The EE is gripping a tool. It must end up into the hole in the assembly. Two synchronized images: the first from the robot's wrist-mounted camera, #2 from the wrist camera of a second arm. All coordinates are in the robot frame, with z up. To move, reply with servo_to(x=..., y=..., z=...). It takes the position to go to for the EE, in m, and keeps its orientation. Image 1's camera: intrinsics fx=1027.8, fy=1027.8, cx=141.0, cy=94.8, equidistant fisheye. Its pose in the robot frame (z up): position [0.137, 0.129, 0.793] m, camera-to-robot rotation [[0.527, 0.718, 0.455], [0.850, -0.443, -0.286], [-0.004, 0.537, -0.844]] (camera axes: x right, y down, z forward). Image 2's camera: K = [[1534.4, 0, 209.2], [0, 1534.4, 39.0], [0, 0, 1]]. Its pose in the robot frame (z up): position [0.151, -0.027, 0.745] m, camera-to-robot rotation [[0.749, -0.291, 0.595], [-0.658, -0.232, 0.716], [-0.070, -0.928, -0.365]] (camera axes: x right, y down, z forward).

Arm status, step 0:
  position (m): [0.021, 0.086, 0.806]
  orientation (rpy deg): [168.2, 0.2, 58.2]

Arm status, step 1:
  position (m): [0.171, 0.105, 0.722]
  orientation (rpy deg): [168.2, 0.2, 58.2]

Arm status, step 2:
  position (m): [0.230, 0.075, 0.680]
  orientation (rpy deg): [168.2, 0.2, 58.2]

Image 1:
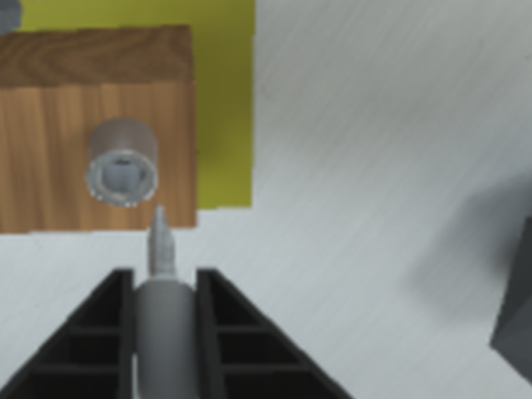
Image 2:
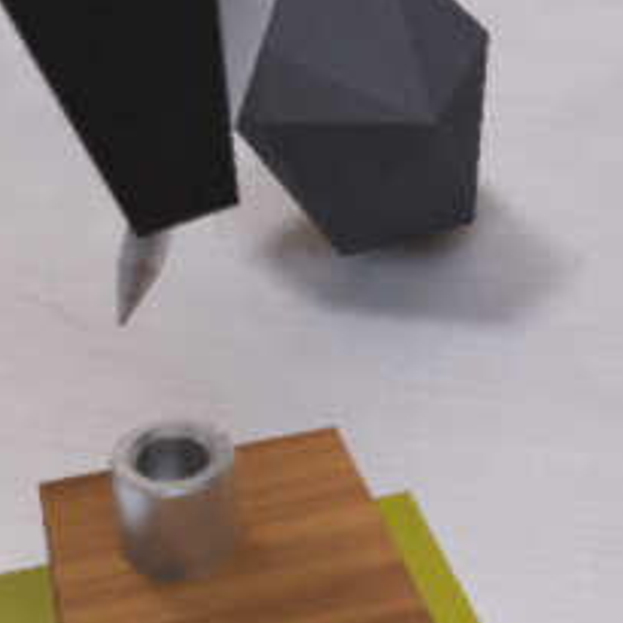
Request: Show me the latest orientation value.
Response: [168.2, 0.2, 58.2]

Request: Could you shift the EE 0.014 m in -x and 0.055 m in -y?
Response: servo_to(x=0.216, y=0.020, z=0.680)
